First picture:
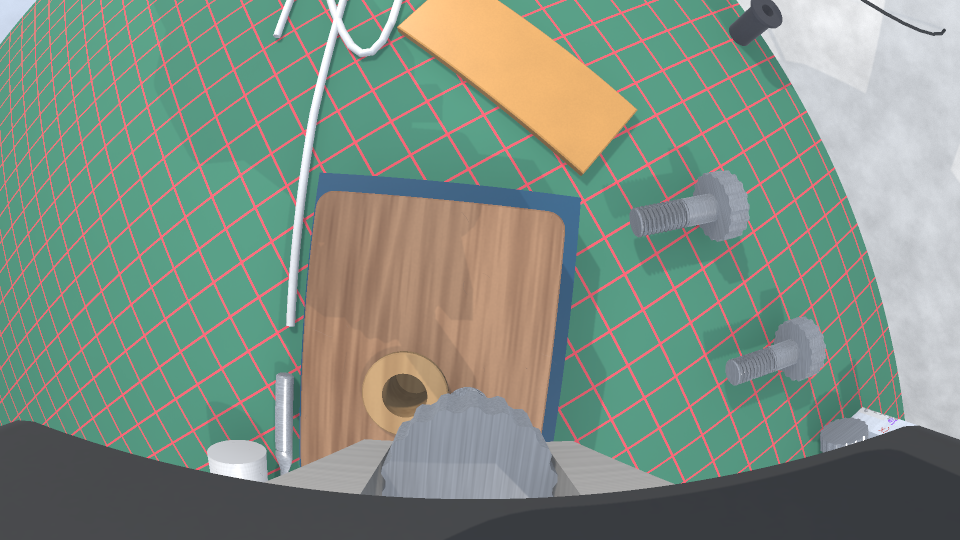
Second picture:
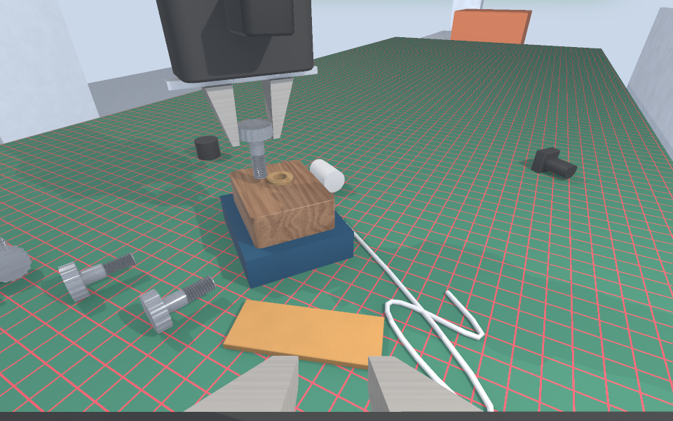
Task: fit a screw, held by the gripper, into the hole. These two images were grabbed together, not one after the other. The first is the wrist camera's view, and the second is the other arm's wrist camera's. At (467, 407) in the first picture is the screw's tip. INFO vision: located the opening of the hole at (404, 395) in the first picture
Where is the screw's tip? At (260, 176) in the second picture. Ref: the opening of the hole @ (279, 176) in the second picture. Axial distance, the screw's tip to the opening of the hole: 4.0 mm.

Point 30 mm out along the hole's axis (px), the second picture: (276, 144)
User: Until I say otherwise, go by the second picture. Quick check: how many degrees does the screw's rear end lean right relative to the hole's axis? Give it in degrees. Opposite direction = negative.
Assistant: 0.0
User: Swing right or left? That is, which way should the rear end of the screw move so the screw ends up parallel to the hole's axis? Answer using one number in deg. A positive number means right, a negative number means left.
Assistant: 0.0
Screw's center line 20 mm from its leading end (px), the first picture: (468, 434)
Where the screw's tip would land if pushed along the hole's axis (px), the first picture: (467, 403)
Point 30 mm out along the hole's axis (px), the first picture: (385, 434)
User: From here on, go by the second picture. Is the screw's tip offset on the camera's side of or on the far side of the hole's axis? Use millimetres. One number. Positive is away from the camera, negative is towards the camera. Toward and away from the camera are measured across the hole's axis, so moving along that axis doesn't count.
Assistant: -3.8
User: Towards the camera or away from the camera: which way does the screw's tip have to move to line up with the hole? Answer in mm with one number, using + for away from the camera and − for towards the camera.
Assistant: 3.8
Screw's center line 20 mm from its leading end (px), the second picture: (257, 154)
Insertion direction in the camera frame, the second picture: [0.00, 0.84, 0.53]
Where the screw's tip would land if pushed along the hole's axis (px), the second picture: (261, 180)
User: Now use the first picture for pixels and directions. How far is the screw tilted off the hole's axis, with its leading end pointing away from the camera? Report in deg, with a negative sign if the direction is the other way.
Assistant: 0.0
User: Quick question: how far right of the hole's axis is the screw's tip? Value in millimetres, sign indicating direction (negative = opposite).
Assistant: 16.9
